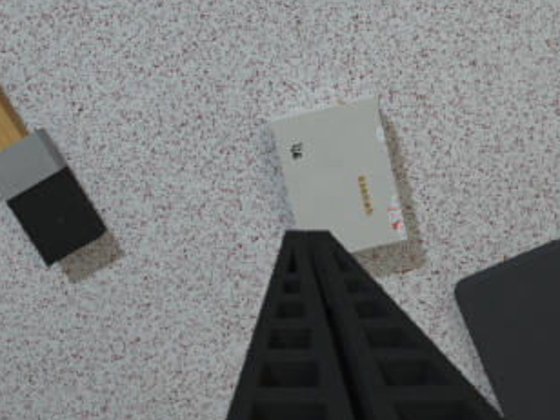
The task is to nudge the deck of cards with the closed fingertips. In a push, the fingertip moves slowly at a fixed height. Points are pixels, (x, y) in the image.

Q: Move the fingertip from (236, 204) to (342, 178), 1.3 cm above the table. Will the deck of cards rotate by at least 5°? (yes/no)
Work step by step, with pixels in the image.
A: In the image, it goes mostly right.
The center of mass is at (337, 177).
The push's line passes through the center of mass.
Pushing right, through the center of mass, slides it with almost no turn.
Answer: no
